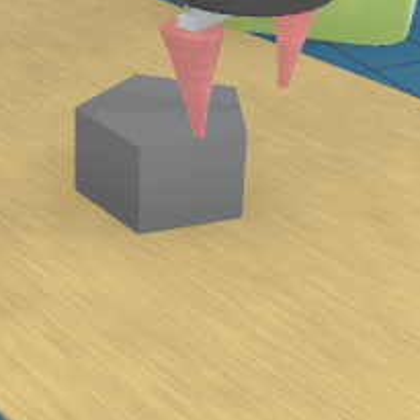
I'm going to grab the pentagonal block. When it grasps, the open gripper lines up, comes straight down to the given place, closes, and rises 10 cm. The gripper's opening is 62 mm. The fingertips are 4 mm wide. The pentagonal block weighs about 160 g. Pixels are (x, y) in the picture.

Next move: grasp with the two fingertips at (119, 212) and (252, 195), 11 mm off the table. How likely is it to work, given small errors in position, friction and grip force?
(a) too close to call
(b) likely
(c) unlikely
b
